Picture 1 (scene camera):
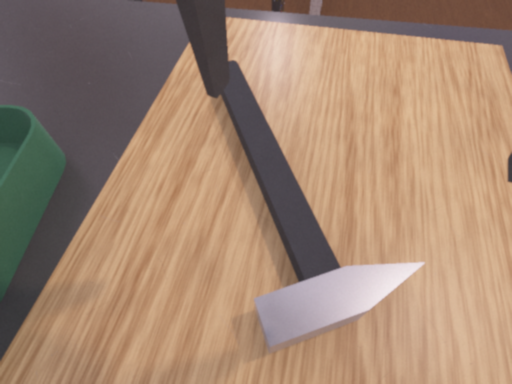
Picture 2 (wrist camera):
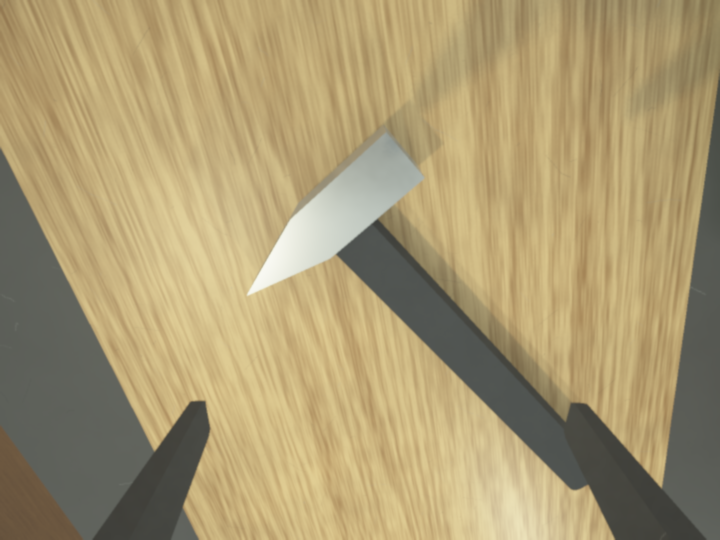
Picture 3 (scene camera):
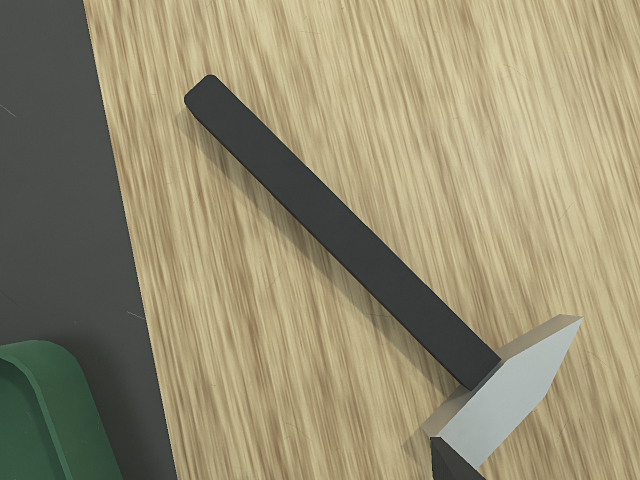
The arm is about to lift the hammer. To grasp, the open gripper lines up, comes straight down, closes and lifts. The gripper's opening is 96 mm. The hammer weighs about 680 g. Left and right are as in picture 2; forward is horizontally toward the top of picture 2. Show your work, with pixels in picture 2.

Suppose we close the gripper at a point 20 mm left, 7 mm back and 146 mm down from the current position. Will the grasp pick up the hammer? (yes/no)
Open fingertips: (254, 242) and (422, 242)
Their height above the table: 9 mm
Way in: clear.
The fingers overlap it by 21 mm from their tips.
They meet a corner or a slope.
That's too steep for friction to hold.
Answer: no
